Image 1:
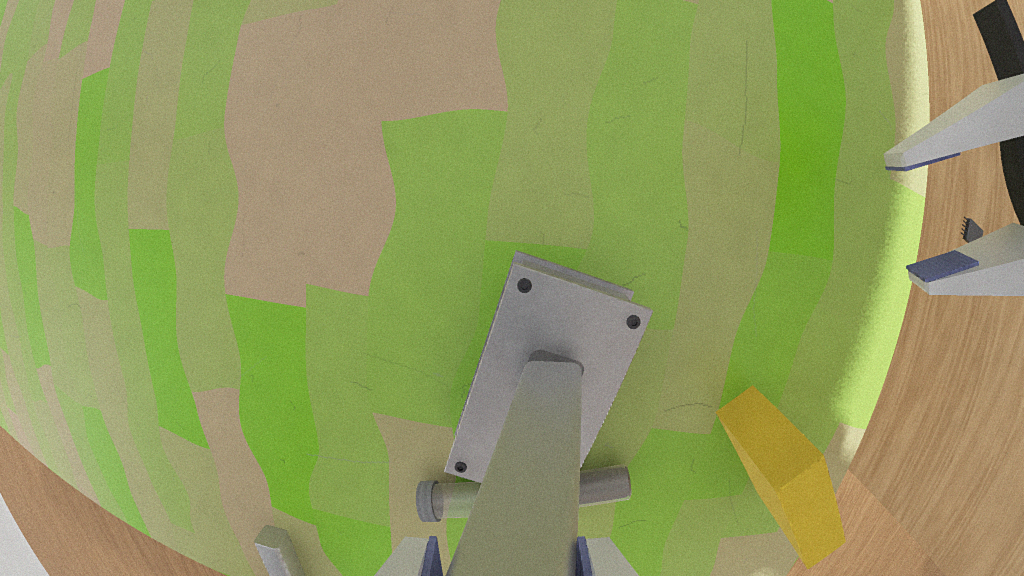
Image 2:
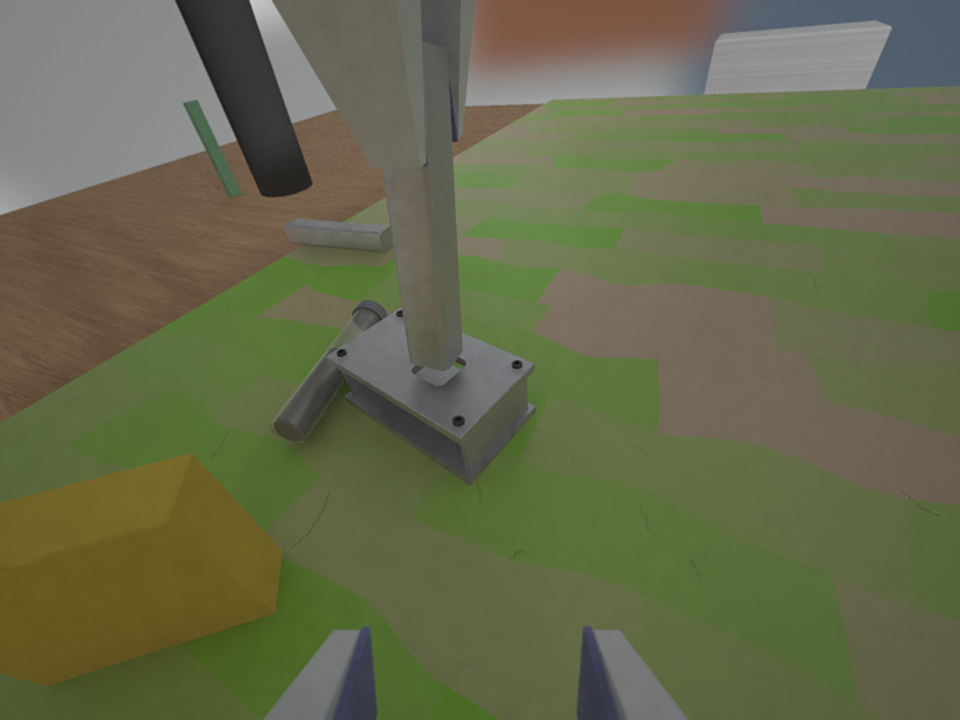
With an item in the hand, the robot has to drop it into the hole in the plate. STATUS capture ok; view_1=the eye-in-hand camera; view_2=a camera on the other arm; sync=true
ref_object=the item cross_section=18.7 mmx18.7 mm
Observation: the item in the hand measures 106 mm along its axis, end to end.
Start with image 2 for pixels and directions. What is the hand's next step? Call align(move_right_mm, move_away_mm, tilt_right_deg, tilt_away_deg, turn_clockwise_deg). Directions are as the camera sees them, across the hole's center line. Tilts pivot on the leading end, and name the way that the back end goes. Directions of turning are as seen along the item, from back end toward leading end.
align(-0.1, 0.1, -6, -5, 18)
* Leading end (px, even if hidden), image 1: [551, 387]
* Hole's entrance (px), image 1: [550, 380]
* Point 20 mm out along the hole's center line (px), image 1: [554, 408]
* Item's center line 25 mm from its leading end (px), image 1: [545, 424]
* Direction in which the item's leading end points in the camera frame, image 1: [0.16, -0.19, 0.97]
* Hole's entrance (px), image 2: [438, 366]
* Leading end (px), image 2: [436, 356]
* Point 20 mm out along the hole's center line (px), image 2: [430, 330]
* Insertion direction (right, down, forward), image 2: [0.10, 0.76, 0.65]
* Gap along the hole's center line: 6.1 mm
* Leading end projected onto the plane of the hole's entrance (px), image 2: [439, 366]
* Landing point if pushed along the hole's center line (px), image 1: [551, 379]
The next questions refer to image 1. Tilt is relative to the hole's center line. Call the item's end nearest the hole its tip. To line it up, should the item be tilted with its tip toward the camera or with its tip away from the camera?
Tilt it 3° with its tip toward the camera.
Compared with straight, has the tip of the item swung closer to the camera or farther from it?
farther
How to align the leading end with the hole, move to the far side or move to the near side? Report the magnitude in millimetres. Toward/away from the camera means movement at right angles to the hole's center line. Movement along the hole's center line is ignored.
0.1 mm to the far side
